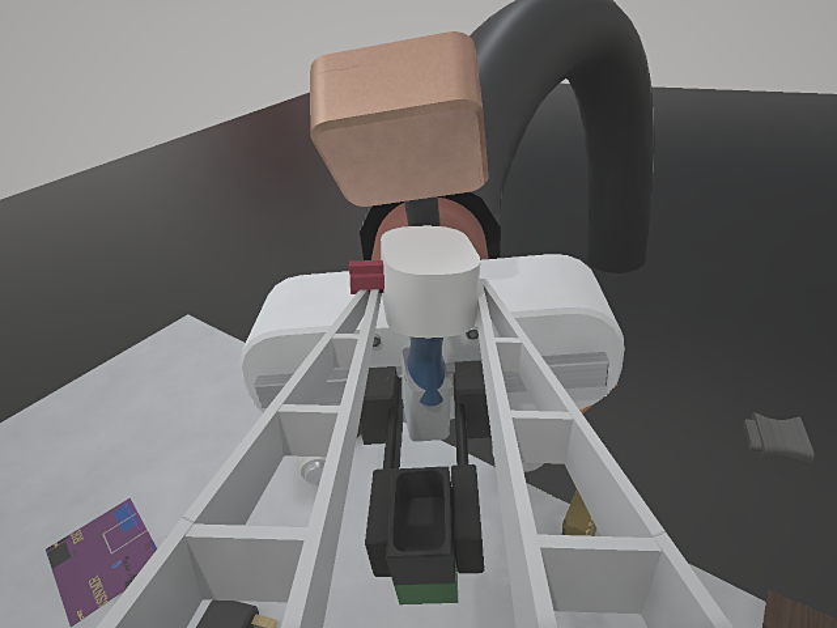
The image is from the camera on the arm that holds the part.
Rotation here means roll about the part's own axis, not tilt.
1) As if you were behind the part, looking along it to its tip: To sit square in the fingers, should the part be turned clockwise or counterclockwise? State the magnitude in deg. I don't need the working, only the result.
9° clockwise
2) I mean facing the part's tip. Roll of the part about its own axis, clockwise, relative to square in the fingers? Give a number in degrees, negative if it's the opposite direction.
+9
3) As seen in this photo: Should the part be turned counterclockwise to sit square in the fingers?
no
